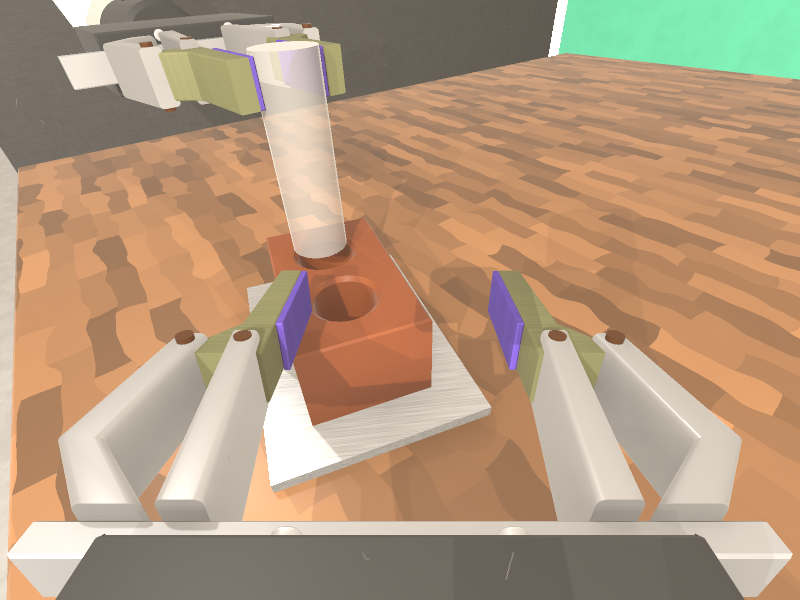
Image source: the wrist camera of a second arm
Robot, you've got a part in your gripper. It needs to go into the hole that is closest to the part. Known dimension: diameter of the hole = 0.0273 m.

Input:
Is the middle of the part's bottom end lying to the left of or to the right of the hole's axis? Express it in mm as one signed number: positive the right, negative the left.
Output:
-2
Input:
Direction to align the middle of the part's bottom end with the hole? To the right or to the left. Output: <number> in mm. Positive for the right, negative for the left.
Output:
2
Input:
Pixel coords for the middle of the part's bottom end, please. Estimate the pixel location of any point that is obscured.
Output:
[320, 245]
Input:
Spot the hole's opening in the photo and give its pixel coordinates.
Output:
[325, 251]
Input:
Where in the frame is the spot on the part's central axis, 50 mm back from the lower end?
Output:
[300, 140]
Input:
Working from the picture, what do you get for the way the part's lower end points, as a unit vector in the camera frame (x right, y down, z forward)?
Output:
[0.04, 0.77, 0.63]
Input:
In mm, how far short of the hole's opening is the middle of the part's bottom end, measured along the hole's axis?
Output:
4 mm
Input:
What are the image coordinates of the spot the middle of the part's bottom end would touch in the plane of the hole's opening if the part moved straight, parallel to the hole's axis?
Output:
[322, 252]
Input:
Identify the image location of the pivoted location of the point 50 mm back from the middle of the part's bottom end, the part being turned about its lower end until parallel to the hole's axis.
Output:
[300, 140]
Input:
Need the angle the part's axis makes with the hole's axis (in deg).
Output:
0.0°
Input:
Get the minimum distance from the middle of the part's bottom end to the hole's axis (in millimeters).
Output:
2 mm
